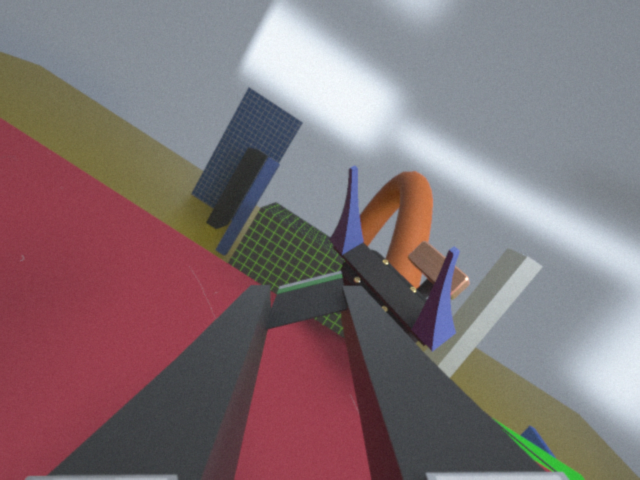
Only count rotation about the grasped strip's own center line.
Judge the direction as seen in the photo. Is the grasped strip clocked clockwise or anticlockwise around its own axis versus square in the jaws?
Anticlockwise
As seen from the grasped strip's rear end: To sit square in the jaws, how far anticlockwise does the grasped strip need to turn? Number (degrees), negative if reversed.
-16.2
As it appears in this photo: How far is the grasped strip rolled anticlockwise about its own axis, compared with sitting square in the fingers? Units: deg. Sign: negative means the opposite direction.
16.2
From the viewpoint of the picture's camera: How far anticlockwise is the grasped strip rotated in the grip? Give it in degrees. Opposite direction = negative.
16.2
